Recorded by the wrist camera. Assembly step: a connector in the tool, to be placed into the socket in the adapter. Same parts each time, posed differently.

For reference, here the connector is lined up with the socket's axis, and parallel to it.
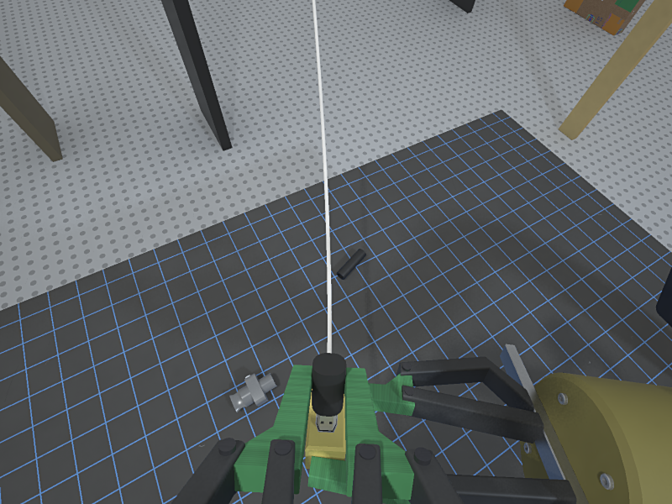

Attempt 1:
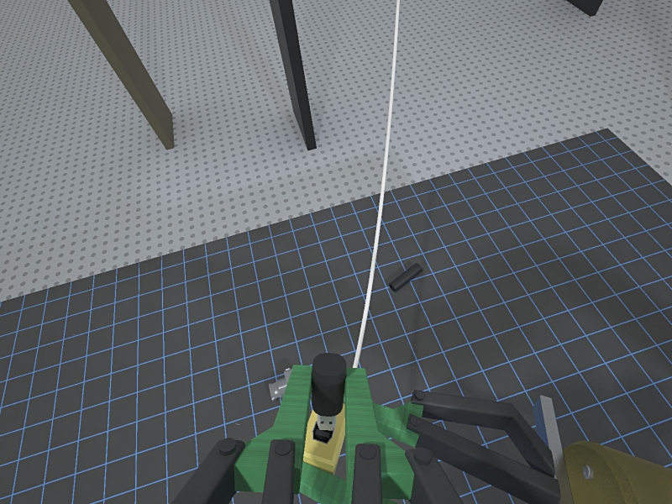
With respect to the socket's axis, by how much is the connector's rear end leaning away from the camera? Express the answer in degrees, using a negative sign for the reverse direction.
0
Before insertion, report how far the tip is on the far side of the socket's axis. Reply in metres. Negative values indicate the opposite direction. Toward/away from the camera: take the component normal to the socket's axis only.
0.0001

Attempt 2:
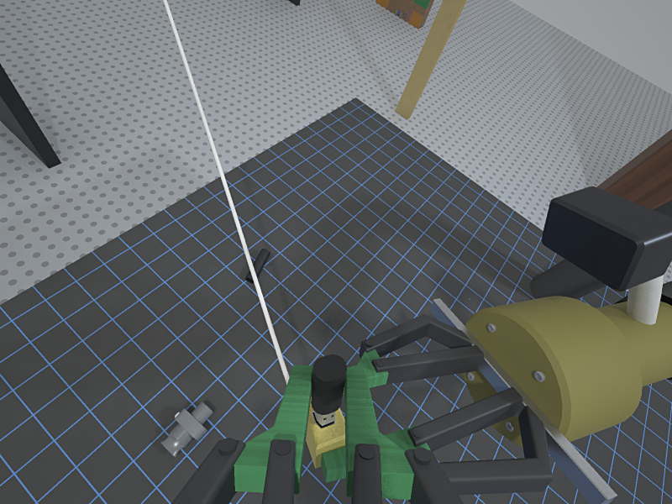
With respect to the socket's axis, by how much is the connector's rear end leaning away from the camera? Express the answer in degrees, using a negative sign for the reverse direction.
-6
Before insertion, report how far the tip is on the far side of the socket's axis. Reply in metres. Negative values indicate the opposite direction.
-0.0002

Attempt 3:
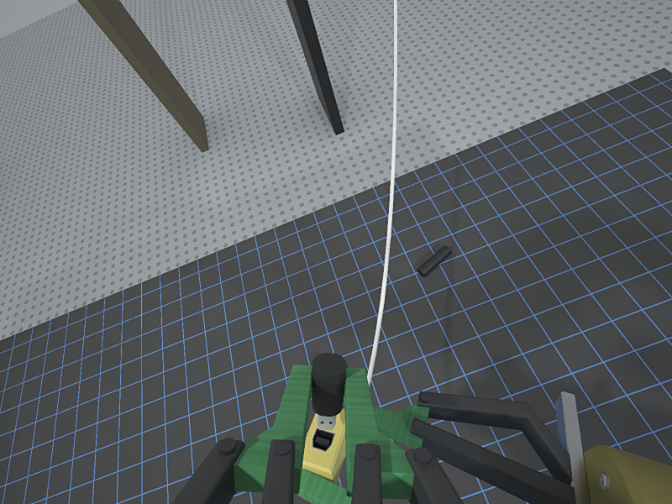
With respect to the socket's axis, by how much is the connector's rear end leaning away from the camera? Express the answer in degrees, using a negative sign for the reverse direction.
1
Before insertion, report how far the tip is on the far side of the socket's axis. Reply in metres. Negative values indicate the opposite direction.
0.0007

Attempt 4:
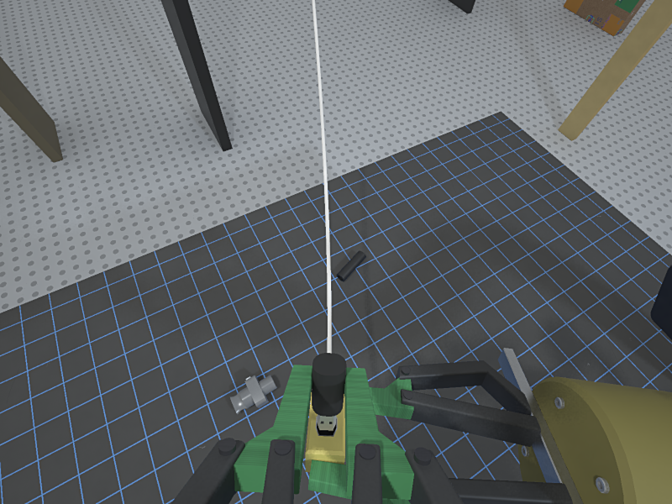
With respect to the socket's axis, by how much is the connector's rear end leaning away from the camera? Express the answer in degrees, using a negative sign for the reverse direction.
0
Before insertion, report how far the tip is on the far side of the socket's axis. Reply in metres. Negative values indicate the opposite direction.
-0.0003
